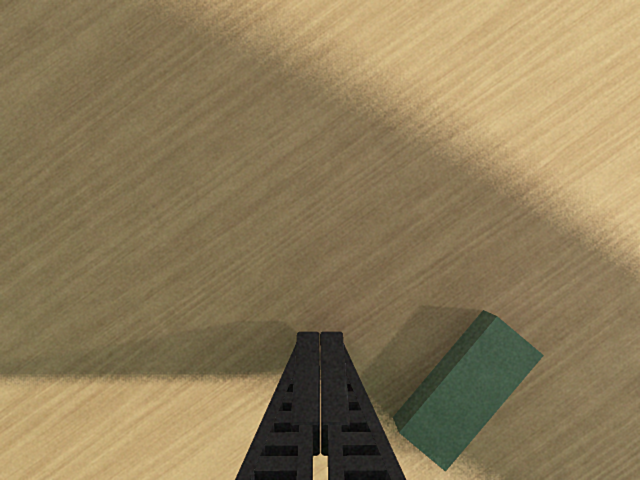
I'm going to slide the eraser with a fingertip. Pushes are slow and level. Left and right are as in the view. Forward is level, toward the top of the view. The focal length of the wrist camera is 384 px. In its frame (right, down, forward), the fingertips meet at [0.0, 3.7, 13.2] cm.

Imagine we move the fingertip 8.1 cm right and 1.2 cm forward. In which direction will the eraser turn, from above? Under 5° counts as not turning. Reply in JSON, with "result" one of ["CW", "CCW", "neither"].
{"result": "CW"}

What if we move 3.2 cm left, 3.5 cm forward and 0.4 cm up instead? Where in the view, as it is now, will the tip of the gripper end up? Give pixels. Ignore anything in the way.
[224, 245]

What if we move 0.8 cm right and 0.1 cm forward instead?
[343, 344]

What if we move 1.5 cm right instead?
[362, 346]
